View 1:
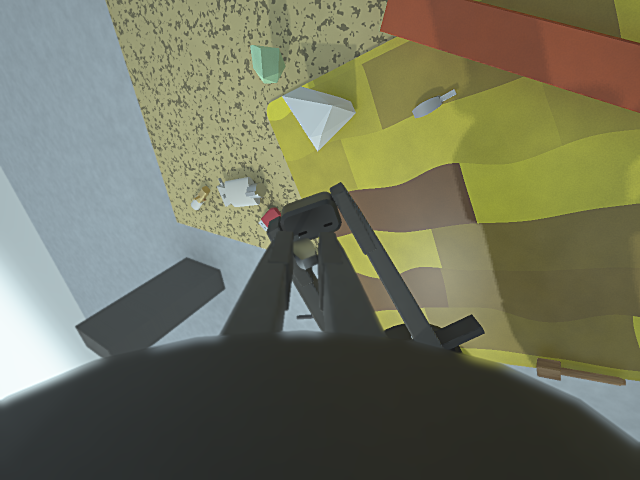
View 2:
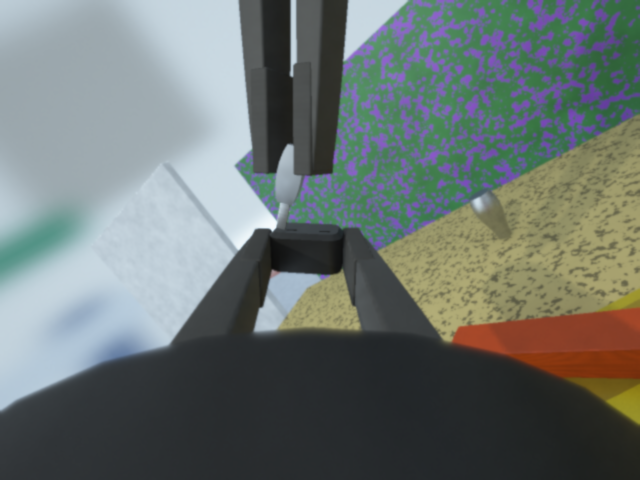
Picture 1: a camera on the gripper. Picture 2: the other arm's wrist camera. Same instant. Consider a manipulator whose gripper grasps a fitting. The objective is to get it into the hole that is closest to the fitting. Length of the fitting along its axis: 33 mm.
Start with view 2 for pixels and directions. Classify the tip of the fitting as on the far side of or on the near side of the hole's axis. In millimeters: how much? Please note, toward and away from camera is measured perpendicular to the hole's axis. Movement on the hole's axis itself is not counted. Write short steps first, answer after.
View 2: tip at (280, 228), hole at (291, 230)
View 1: tip at (294, 237), hole at (302, 233)
Let g be the gap along the axis, d the offset away from view 2's camera, and s the offset to the right in view 2
s ≈ -4.4 mm
In view 2 it looks 0.8 mm out along the axis: 0.95 g + 0.3 d + 0.01 s = 0.8
In view 1 it looks 1.6 mm out along the axis: 0.37 g - 0.79 d - 0.48 s = 1.6
Solving: g = 0.6 mm, d = 0.9 mm
So: Far side, 0.9 mm

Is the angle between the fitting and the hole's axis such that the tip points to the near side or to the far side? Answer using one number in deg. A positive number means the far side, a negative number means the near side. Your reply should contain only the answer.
3

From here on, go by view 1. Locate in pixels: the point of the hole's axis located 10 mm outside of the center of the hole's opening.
(303, 241)

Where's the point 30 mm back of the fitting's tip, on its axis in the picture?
(308, 259)

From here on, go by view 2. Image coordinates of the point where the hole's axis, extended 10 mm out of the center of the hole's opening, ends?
(291, 205)

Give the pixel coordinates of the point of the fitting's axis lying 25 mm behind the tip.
(292, 166)

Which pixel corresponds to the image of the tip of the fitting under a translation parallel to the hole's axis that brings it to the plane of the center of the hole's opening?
(280, 229)

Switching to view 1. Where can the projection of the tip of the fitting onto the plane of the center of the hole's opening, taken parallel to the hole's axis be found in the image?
(294, 236)

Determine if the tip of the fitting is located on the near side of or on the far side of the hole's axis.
Far side

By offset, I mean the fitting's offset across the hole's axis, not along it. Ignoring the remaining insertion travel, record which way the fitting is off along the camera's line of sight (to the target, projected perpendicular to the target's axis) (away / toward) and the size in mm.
Away, 1.6 mm
